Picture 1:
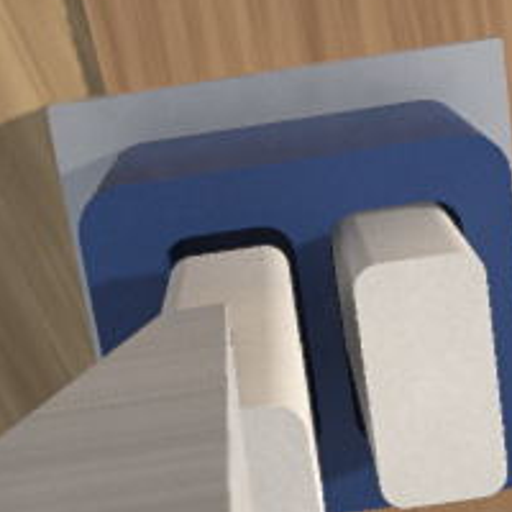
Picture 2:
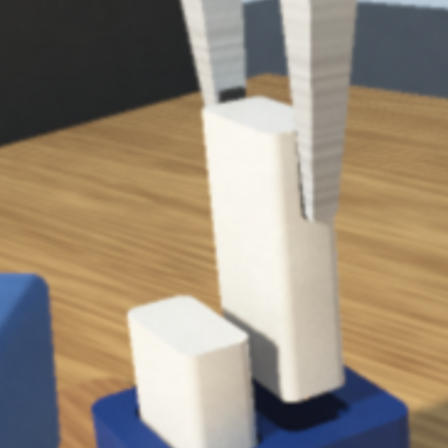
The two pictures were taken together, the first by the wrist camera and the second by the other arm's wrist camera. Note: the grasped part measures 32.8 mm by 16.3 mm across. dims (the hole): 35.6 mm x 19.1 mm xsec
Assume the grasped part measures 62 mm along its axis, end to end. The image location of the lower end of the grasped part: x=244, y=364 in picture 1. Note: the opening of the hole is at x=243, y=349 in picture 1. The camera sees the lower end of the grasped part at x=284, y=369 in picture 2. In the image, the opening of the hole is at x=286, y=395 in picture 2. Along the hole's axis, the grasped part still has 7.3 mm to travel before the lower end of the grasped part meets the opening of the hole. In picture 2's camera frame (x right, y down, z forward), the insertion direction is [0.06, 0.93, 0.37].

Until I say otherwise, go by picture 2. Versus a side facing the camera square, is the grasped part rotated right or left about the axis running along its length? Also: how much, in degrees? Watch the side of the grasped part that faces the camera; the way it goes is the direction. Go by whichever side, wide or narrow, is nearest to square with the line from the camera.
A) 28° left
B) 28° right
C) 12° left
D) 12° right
B
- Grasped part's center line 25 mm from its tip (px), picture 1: x=243, y=429
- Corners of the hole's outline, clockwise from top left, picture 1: x=157, y=241, x=290, y=221, x=325, y=452, x=199, y=471
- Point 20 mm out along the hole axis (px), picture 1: x=243, y=396
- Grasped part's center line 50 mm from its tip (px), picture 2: x=268, y=168
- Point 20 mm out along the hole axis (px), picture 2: x=280, y=320
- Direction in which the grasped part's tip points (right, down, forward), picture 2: [0.06, 0.93, 0.37]
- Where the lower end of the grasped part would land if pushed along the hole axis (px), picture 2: x=286, y=396
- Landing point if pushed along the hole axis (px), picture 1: x=244, y=348
